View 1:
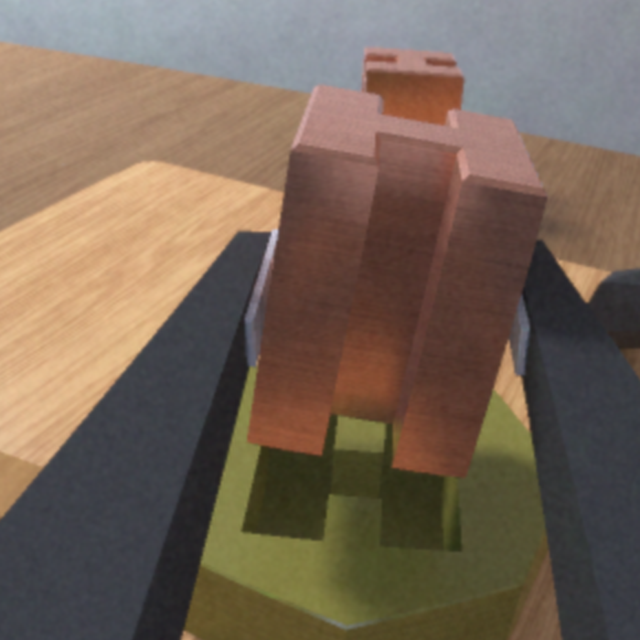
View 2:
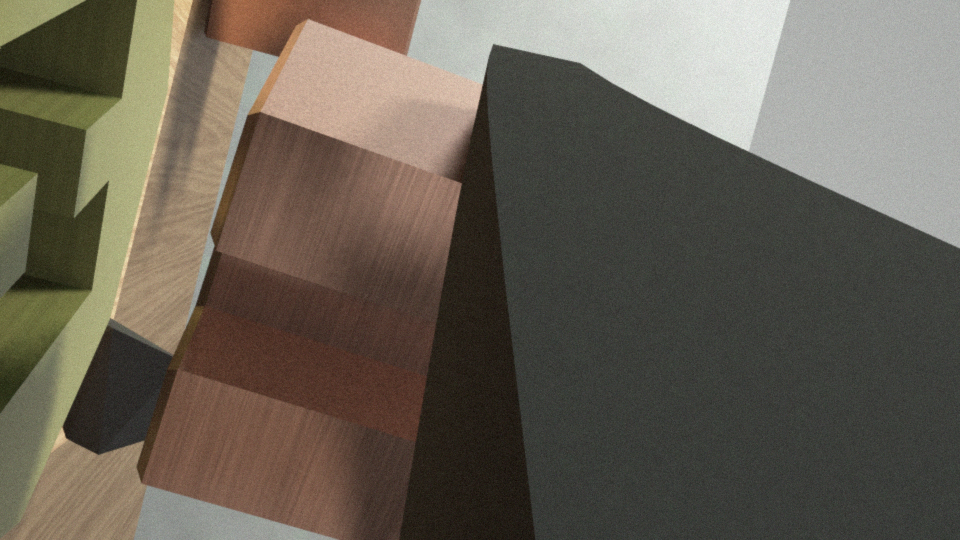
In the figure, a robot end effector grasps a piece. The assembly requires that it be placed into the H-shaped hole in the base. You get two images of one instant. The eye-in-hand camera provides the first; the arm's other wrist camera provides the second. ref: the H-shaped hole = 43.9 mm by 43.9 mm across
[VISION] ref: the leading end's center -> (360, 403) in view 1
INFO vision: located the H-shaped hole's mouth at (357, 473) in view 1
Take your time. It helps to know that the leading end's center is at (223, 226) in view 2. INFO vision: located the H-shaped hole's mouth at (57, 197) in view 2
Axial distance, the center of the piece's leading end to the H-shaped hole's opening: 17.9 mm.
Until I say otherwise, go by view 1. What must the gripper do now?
Tilt the piece's back end 5.6 degrees left, pivoting on its leading end. Move the piece 0.8 mm right and 1.5 mm closer to the camera. Then guide it straight in.
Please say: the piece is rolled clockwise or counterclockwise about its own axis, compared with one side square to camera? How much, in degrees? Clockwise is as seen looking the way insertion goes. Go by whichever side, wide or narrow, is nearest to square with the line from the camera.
Counterclockwise, 4.6 degrees
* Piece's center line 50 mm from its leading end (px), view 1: (408, 180)
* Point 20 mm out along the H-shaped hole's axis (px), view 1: (365, 400)
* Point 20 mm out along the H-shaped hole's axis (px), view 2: (238, 242)
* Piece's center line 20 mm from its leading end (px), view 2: (391, 282)
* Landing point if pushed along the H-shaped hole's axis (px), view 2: (62, 186)
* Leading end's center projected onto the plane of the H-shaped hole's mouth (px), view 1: (354, 468)
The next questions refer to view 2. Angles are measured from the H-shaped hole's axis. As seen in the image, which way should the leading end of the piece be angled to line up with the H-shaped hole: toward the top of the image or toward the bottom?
bottom
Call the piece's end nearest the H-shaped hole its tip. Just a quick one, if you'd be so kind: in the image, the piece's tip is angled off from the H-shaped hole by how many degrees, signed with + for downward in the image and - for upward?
-4.5°
